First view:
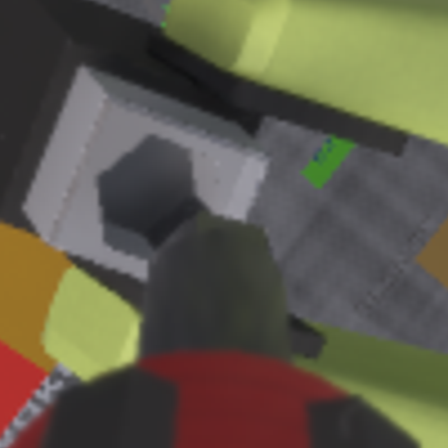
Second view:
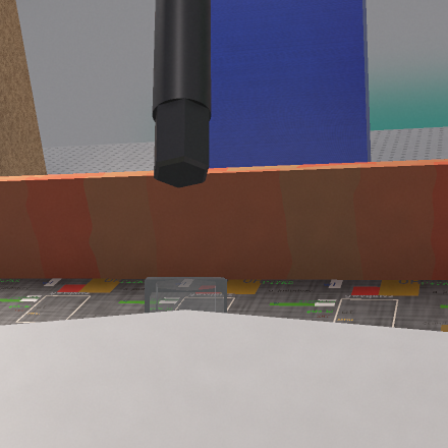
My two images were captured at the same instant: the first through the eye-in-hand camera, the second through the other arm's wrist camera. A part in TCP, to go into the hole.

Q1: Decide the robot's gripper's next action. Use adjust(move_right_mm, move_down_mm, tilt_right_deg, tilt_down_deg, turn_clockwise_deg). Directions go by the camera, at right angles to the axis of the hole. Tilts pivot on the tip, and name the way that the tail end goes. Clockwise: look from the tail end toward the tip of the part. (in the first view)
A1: adjust(-0.8, -1.2, 11, 5, 7)
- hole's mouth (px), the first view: [160, 202]
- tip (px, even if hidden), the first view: [216, 273]
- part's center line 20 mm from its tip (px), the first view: [214, 328]
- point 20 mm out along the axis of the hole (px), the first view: [217, 271]
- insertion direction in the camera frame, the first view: [-0.21, -0.30, 0.93]
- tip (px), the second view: [181, 175]
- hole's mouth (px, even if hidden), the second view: [186, 285]
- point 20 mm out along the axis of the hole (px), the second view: [187, 149]
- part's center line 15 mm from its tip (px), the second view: [182, 87]
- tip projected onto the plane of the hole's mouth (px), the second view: [180, 283]
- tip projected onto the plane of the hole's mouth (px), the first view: [171, 219]

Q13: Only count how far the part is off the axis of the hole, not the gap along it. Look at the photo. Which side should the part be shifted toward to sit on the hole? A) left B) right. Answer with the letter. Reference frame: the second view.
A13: B

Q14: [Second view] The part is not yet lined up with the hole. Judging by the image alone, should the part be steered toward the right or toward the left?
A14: Toward the right
